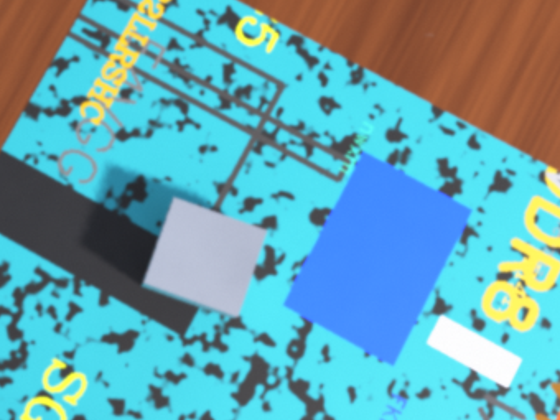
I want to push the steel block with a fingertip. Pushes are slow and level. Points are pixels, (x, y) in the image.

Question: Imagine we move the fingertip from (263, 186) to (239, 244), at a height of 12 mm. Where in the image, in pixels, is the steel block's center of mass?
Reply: (202, 259)

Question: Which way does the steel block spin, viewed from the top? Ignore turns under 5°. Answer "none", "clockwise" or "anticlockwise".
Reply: clockwise
